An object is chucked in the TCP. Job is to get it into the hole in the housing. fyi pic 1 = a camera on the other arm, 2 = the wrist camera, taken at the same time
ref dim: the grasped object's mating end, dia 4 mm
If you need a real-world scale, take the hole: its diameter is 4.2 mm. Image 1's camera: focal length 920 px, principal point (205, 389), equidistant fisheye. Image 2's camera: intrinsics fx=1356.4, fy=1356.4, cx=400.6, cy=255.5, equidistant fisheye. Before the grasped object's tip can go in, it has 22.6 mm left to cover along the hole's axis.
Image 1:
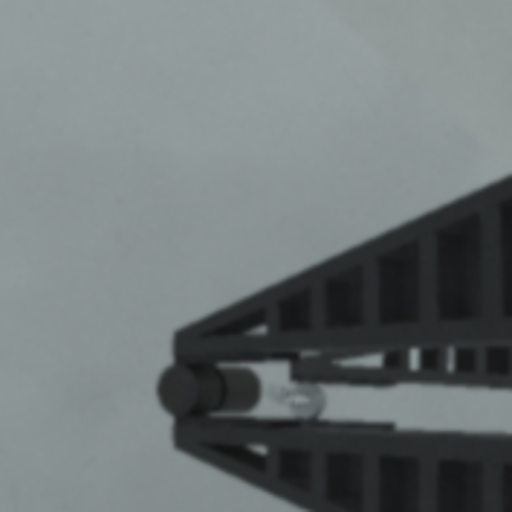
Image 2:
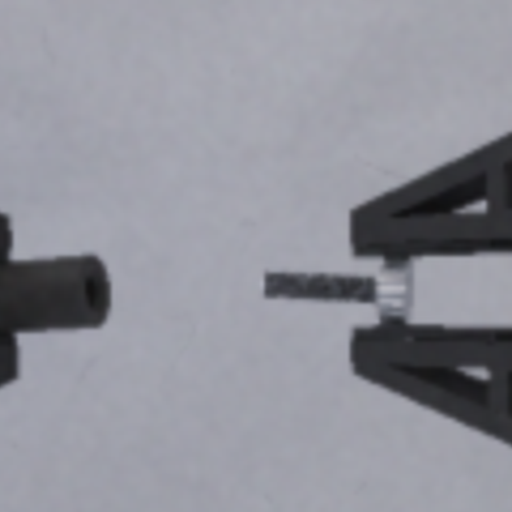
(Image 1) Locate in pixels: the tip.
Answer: (272, 392)

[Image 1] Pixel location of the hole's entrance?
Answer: (242, 389)

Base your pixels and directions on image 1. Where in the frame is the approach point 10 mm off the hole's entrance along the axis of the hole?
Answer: (268, 389)

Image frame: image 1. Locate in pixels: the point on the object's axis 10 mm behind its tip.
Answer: (292, 397)

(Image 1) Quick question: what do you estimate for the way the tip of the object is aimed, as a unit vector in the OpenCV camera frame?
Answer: [-0.55, -0.12, -0.83]

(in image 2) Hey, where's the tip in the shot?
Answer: (265, 284)

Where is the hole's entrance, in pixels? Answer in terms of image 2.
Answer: (95, 291)

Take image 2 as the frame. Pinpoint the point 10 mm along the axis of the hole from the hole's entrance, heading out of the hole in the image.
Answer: (160, 286)

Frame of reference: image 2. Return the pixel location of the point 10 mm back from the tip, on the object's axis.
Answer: (336, 288)

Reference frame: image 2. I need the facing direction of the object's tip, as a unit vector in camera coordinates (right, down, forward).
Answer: [-0.99, -0.05, 0.15]

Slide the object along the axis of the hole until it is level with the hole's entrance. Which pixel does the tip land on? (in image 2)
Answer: (116, 295)

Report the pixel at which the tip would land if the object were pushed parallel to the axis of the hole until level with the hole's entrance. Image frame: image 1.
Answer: (216, 392)

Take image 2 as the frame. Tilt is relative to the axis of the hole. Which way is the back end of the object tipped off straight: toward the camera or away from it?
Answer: The back end is tipped away from the camera.

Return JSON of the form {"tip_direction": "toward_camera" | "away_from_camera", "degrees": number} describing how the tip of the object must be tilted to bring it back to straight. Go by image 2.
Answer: {"tip_direction": "away_from_camera", "degrees": 4}

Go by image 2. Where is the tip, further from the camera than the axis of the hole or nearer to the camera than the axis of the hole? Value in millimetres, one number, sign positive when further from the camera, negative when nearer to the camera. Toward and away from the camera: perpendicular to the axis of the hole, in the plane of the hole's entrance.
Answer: +7.1

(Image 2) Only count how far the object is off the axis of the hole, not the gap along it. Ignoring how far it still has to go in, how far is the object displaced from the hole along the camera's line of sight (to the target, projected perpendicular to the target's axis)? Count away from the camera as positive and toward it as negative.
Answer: +7.1 mm

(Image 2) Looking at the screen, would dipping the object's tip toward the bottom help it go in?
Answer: Yes

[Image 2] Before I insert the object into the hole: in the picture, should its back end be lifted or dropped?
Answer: Lifted
